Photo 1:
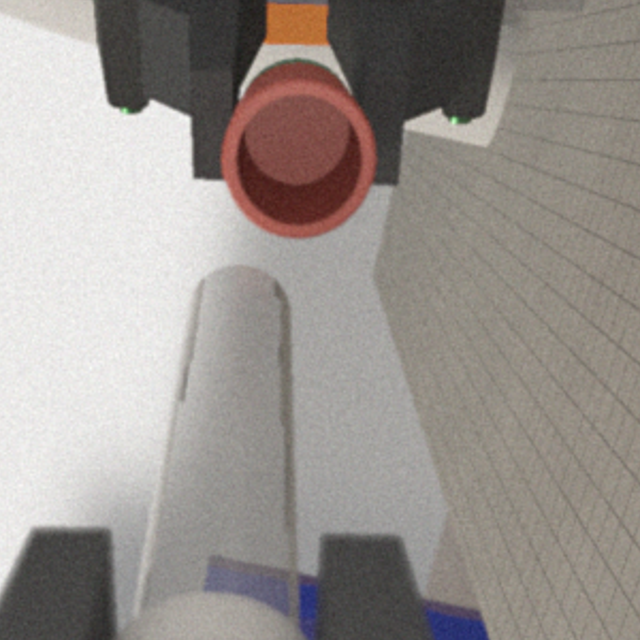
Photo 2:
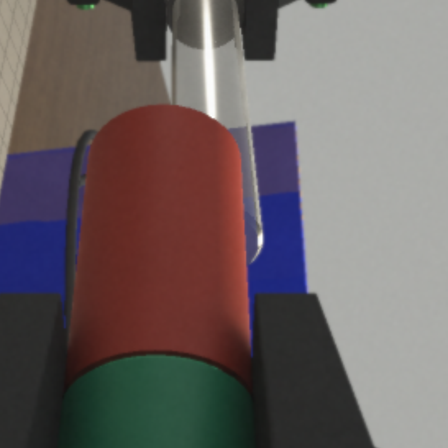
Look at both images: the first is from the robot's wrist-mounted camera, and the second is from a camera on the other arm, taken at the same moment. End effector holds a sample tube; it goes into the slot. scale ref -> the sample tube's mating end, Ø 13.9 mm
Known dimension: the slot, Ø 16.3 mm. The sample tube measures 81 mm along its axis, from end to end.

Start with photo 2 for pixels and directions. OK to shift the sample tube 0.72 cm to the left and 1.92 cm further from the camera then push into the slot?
No. That move goes the wrong way. Tilt the sample tube's tail end 8° nearer to the camera, pivoting on its leading end. Shift the sample tube 0.72 cm to the left and 1.92 cm nearer to the camera. Then slide it straight in.
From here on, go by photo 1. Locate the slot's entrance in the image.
[299, 161]
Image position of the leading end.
[239, 312]
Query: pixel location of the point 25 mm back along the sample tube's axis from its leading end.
[233, 394]
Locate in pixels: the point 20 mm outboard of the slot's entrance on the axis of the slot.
[300, 185]
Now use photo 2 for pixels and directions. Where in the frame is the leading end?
[216, 245]
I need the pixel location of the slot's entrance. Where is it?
[164, 162]
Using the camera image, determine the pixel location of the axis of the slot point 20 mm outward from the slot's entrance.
[167, 68]
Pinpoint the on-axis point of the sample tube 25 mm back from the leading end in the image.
[212, 150]
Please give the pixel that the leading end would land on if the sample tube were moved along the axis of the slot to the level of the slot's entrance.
[217, 259]
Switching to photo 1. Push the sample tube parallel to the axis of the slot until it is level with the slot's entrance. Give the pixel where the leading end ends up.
[239, 306]
